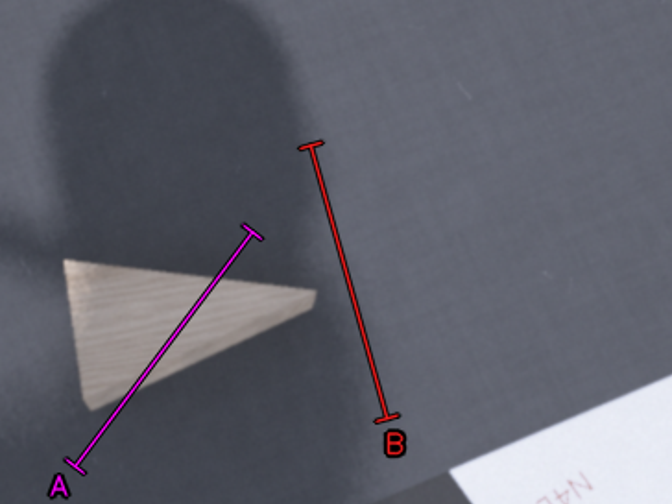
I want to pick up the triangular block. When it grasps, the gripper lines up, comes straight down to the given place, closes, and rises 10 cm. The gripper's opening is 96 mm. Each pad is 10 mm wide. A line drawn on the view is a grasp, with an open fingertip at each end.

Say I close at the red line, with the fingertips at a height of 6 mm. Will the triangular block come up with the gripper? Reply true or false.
false
